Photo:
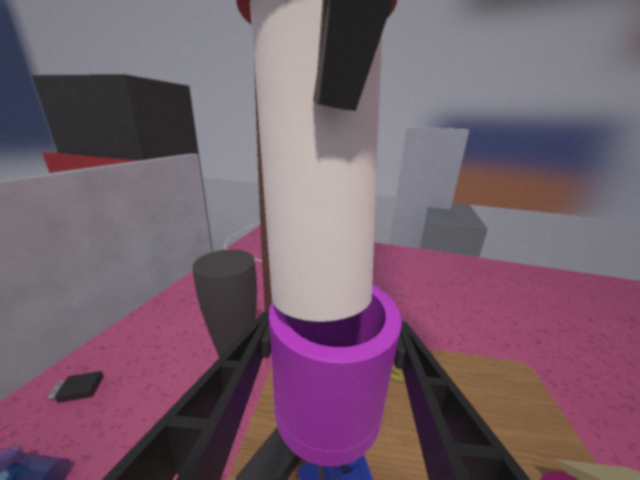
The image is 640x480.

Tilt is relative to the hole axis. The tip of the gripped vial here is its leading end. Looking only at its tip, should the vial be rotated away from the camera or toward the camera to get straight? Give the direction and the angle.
Away from the camera, 8.4°

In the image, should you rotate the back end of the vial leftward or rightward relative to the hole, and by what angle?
Rightward, 3.4°

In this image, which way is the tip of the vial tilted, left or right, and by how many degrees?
Right, 3.4 degrees

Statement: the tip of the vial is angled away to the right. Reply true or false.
true

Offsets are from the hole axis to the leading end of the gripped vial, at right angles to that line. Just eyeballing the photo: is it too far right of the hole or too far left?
It's too far left.

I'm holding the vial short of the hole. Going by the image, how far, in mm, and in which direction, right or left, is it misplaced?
4 mm, left
